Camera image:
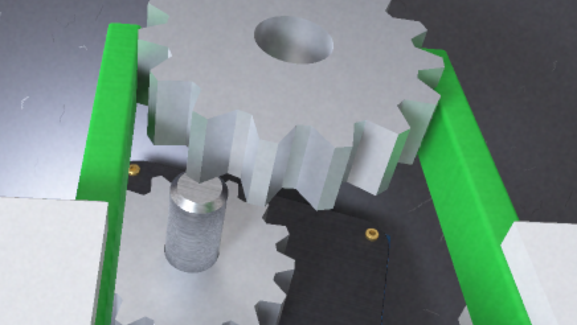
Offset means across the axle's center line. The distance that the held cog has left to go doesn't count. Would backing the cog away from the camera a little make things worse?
No
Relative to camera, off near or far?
Near
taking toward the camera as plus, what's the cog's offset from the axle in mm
+10.6 mm
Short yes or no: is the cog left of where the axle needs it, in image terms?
No
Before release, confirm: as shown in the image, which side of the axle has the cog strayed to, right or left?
Right
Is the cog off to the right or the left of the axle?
It's off to the right.
